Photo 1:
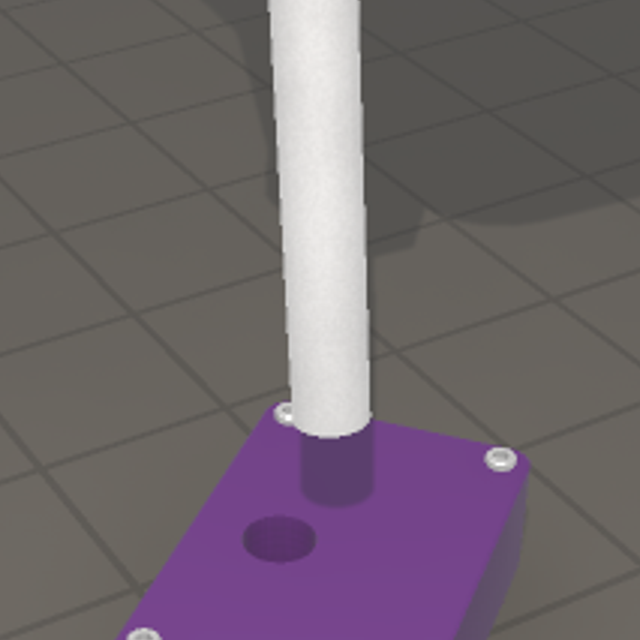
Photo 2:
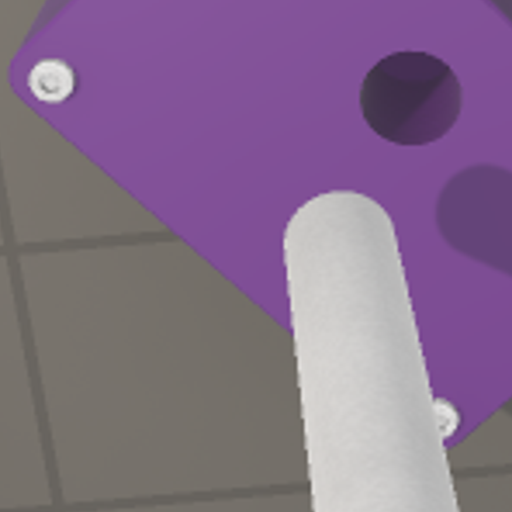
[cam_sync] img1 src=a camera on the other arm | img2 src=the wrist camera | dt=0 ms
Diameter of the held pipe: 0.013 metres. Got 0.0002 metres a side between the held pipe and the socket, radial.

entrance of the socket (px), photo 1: (279, 538)
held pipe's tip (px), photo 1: (331, 417)
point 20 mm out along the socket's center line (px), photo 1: (280, 449)
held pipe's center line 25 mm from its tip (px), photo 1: (325, 280)
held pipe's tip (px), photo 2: (339, 241)
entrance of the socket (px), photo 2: (411, 98)
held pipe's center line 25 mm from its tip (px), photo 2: (357, 346)
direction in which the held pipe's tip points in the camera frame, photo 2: [-0.15, -0.31, 0.94]
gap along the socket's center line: 29.9 mm
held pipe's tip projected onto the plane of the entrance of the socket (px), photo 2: (351, 138)
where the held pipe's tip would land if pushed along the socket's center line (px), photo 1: (327, 555)
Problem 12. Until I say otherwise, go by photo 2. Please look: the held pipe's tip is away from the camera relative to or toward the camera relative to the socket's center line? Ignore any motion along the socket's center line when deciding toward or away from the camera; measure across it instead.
away
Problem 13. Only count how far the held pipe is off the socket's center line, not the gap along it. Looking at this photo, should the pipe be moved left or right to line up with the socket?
It should be moved right.
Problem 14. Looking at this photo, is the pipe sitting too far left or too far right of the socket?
It's sitting too far left.
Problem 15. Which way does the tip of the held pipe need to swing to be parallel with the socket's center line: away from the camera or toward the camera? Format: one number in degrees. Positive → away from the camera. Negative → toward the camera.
-1
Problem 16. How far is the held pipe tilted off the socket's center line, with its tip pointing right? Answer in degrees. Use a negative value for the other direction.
-7
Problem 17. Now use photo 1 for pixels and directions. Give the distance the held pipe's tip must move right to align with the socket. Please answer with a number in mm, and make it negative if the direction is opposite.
-8.6
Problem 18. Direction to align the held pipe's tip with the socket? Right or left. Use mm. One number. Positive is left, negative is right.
+8.6
